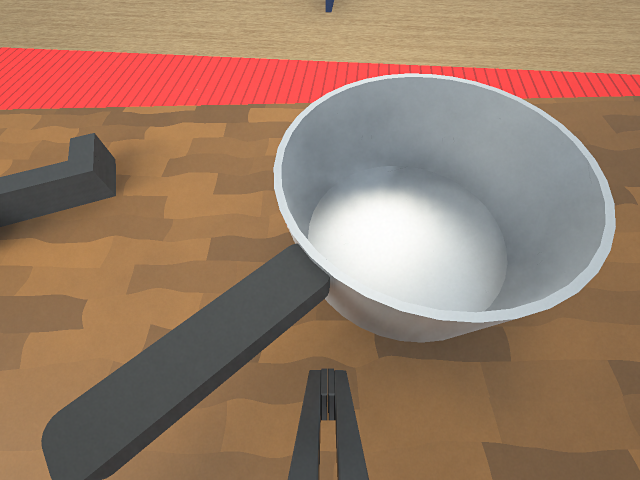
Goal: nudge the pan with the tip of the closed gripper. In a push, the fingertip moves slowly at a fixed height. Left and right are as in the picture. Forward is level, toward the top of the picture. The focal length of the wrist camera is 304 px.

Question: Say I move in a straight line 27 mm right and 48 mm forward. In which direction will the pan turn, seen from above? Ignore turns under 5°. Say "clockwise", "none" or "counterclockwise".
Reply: none

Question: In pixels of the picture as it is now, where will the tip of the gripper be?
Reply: (382, 272)

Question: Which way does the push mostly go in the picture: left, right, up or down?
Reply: up

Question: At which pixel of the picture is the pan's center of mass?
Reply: (406, 221)

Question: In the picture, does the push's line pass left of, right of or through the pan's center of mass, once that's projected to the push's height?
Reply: Through it

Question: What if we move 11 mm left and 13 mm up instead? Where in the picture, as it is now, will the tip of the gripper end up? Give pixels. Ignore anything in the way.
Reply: (298, 375)
